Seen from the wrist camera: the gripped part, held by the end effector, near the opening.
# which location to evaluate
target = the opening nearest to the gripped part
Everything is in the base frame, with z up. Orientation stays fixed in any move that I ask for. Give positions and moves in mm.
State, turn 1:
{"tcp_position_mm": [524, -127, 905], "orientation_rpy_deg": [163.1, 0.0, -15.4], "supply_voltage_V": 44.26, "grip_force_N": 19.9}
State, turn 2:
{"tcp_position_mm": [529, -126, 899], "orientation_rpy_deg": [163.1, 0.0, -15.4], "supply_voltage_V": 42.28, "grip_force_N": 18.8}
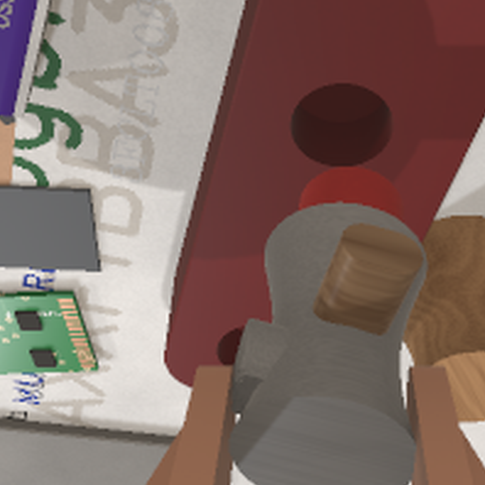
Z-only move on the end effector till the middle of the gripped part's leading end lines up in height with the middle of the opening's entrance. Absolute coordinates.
[529, -126, 874]
